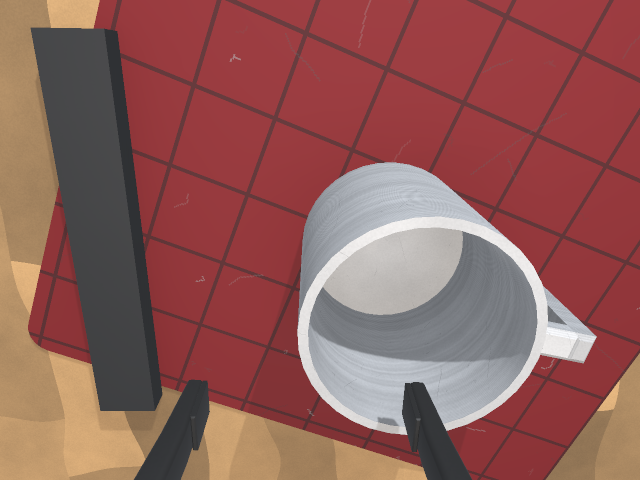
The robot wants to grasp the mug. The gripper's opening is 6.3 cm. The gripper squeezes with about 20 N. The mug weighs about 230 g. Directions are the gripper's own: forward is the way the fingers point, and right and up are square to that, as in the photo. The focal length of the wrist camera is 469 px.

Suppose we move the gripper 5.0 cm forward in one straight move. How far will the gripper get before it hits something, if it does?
All the way

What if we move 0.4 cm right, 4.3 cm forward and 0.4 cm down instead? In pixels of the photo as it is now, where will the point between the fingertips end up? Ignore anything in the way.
(318, 336)

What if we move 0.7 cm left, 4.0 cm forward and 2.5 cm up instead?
(291, 274)

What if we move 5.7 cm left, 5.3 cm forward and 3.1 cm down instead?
(180, 374)
